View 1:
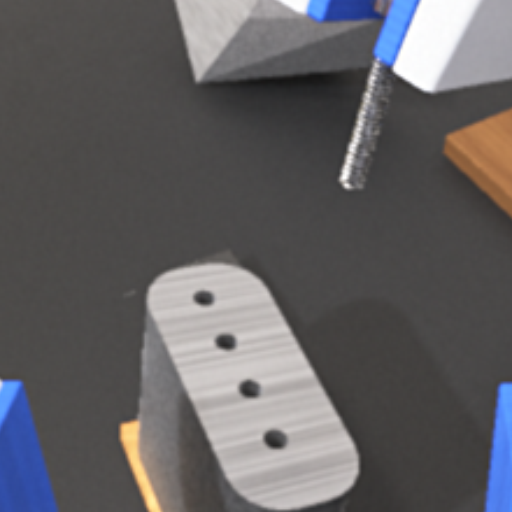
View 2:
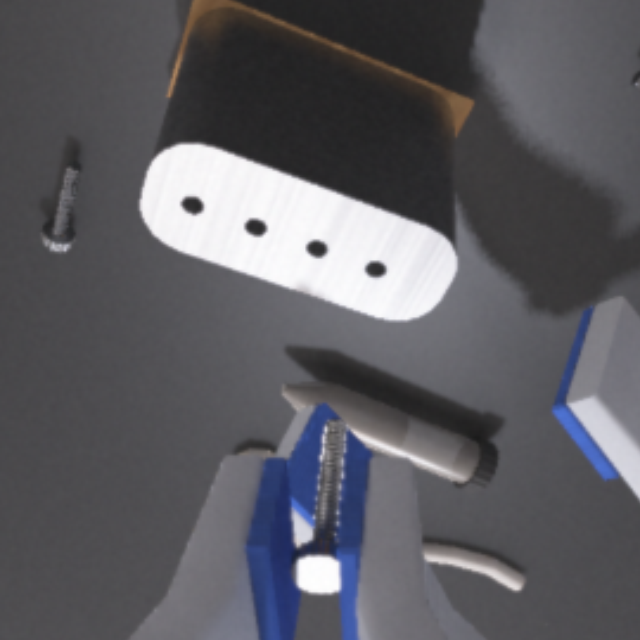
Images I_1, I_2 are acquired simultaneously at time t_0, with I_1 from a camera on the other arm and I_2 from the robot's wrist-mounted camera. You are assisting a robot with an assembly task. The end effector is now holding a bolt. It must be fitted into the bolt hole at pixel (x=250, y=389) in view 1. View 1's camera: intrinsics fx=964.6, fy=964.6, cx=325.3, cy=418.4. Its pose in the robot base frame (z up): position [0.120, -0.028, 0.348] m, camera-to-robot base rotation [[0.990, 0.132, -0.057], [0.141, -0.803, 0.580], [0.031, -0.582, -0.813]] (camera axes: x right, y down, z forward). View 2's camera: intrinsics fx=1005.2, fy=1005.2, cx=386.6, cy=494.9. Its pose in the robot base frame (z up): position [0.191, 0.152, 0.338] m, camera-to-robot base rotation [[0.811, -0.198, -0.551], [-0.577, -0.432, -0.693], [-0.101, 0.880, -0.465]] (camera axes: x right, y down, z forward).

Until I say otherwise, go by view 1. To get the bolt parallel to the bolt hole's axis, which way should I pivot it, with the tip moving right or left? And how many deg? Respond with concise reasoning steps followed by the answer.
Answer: Tip at [351, 183]
10 mm back along its center line: [372, 111]
If it were straight, that would be at [369, 113]
The difference has a component of 2.2 px right
At about 8.53 px/mm, that's 2.2 / 8.53 = 0.3 mm
Its tail end leans asin(0.3 / 10) = 2° that way, so its tip points left
Answer: Right, 2°
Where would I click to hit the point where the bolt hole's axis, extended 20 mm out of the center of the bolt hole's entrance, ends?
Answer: [268, 296]
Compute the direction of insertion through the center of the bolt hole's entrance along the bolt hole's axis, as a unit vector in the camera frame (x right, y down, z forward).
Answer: [-0.19, 0.63, 0.75]
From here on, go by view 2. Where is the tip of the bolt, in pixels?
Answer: [336, 425]
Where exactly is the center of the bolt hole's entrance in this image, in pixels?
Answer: [317, 248]
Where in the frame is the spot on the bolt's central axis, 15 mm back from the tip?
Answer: [327, 510]
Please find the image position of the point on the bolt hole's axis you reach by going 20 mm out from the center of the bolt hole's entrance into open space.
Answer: [307, 334]
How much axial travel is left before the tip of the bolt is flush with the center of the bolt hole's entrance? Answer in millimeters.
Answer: 41.9 mm
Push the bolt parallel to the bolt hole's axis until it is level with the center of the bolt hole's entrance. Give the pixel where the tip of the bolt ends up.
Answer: [352, 228]
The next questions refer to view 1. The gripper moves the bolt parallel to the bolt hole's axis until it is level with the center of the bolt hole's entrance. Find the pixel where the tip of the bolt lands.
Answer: [295, 399]
